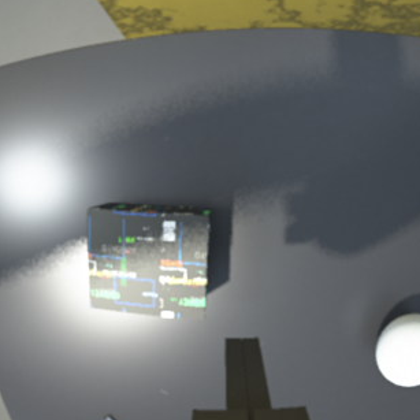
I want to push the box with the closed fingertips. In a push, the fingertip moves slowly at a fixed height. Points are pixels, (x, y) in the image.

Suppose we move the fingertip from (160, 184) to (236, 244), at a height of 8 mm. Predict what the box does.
It slides, and turns clockwise by about 30° (seen from above).
